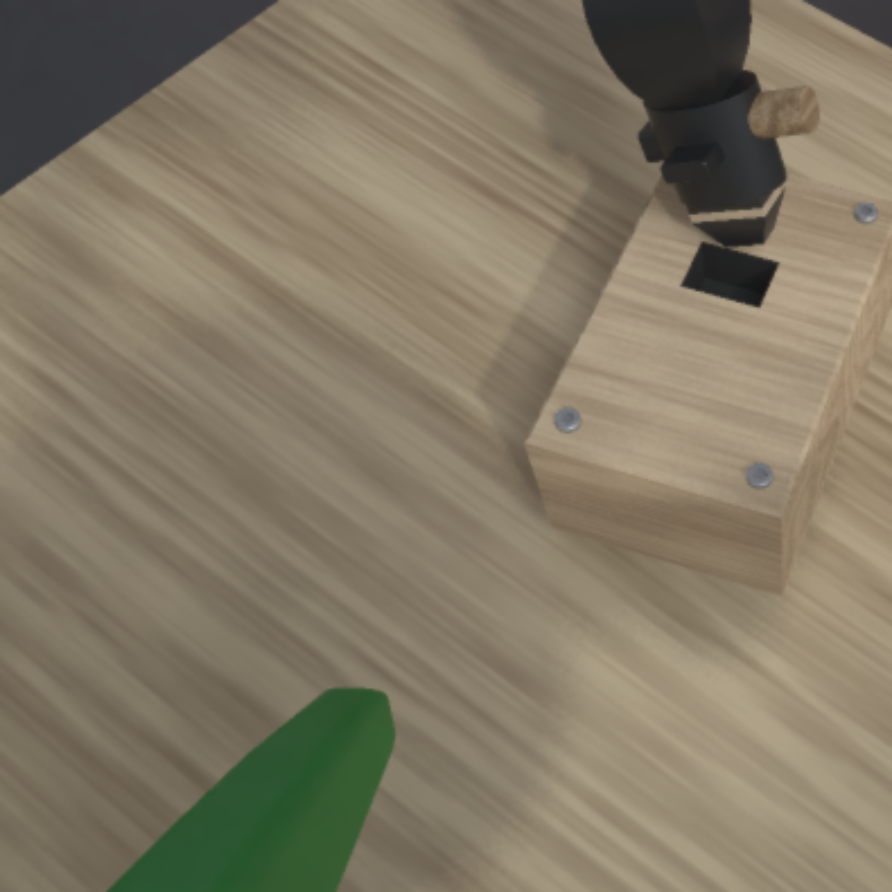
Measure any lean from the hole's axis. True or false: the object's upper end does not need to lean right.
false

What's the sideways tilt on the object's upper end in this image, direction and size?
Left, 15°

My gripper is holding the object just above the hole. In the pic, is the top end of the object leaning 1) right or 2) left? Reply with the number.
2

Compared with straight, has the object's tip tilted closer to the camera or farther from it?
Closer to the camera.

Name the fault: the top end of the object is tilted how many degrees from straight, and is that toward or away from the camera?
22 degrees away from the camera

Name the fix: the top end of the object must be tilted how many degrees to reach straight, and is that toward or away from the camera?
22 degrees toward the camera

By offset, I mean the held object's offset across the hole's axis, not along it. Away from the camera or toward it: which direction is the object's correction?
Toward the camera.

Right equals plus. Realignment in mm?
-3.7 mm

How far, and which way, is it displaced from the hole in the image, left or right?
3.7 mm right
